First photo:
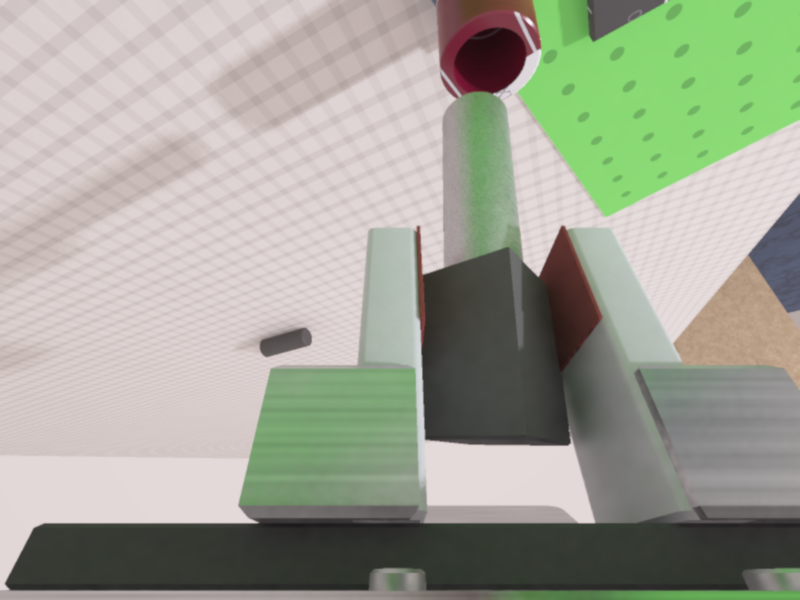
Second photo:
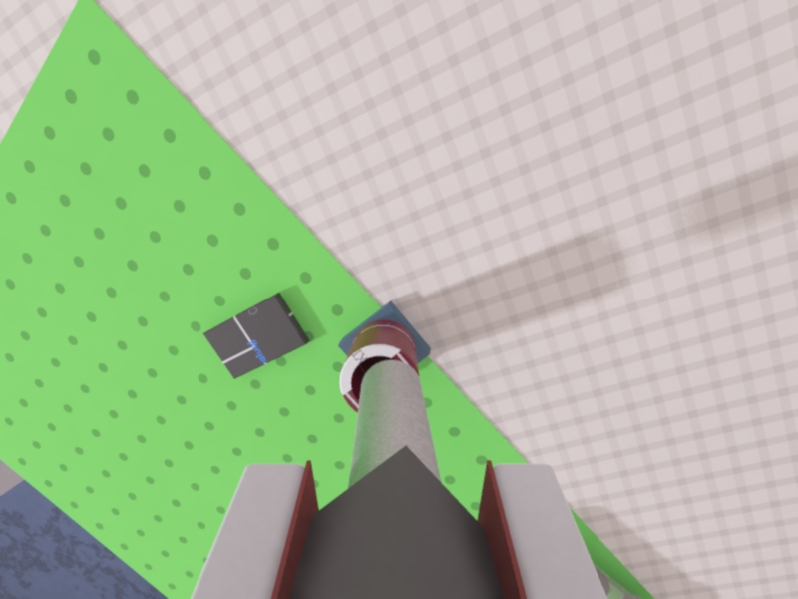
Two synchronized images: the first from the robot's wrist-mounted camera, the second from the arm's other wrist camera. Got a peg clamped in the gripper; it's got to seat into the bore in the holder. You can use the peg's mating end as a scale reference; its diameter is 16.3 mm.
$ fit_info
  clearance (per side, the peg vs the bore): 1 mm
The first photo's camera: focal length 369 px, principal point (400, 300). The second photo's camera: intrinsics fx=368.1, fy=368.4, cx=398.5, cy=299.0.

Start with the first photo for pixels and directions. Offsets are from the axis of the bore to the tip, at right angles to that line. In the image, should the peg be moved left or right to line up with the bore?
Right
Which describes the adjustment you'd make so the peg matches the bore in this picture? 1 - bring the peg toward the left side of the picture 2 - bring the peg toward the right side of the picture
2
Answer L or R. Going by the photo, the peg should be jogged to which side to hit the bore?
R
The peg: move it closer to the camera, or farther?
Closer
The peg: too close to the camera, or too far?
Too far
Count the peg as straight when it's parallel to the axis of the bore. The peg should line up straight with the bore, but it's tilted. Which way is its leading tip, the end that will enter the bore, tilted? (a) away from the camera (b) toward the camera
a
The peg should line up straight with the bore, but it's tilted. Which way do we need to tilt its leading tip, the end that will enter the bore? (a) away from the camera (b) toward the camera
b
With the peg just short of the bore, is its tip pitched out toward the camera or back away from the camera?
Back away from the camera
